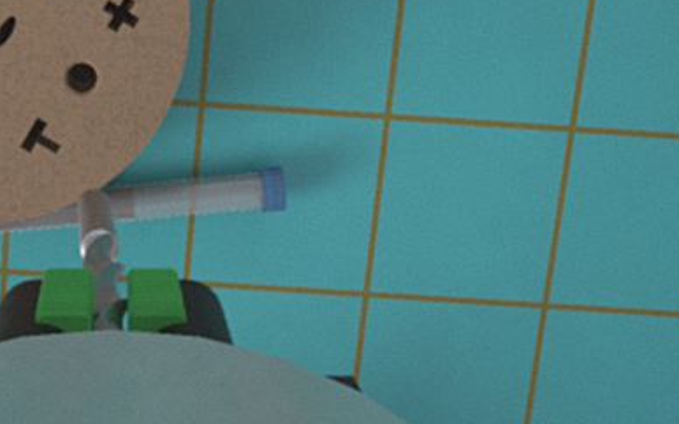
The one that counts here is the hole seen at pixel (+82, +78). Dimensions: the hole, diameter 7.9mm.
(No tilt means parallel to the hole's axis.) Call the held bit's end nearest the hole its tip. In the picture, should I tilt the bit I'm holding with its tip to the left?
No

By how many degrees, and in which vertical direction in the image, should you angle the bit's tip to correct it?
1.8° up

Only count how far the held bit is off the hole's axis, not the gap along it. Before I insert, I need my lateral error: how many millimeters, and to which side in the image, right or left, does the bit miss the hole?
3 mm, right

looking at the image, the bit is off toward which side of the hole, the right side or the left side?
the right side

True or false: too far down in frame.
True

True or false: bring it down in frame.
False
